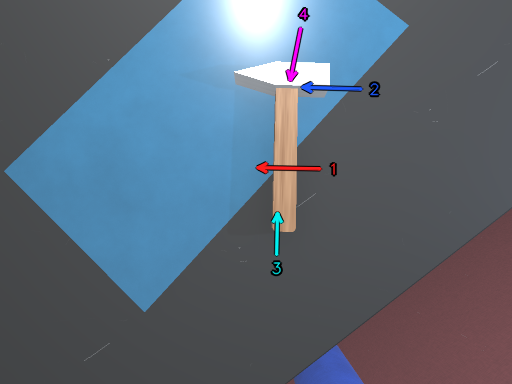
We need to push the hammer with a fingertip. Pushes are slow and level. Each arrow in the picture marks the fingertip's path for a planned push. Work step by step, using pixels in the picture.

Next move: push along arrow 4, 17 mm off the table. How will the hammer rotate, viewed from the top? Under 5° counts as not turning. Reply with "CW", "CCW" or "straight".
Center of mass: (289, 87)
Path: (300, 28) to (290, 79)
Looking along the push, its line passes 1 mm right of the center of mass.
That leaves almost no lever to turn it.
Answer: straight
